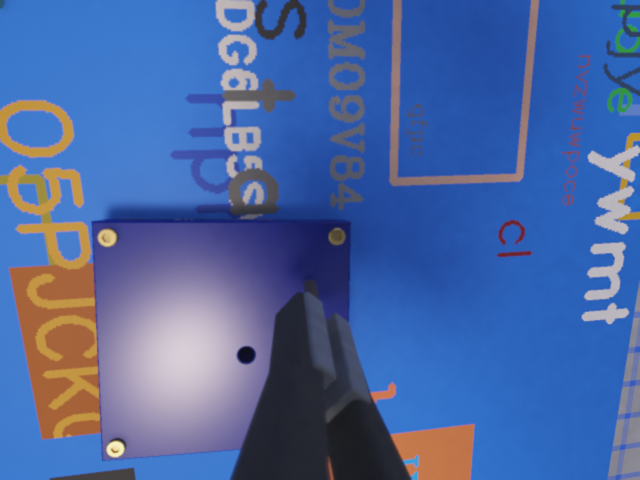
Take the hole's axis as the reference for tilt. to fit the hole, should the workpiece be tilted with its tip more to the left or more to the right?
left

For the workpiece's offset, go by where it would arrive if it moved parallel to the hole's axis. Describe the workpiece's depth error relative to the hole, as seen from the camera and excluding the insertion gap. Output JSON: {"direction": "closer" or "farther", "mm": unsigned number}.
{"direction": "closer", "mm": 21.5}

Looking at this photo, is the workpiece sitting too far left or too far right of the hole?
It's sitting too far right.

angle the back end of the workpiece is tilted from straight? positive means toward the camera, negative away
-14°
